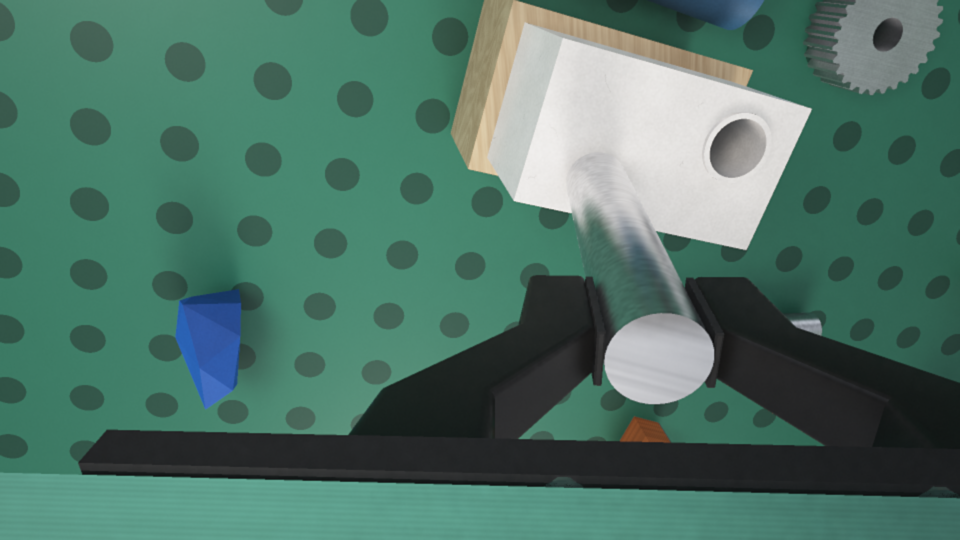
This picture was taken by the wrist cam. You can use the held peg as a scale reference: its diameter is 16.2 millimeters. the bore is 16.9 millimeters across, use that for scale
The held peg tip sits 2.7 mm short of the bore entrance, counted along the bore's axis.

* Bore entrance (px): (738, 148)
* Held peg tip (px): (596, 181)
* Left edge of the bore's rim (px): (709, 150)
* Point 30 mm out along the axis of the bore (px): (802, 182)
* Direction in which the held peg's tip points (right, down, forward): [0.05, -0.43, 0.90]
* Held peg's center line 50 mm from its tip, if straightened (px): (674, 258)

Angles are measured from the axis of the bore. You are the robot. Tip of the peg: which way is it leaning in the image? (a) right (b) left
a

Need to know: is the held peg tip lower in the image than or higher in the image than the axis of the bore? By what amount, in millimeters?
Lower, 6.5 mm

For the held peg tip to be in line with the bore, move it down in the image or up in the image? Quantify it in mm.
Up, 6.5 mm
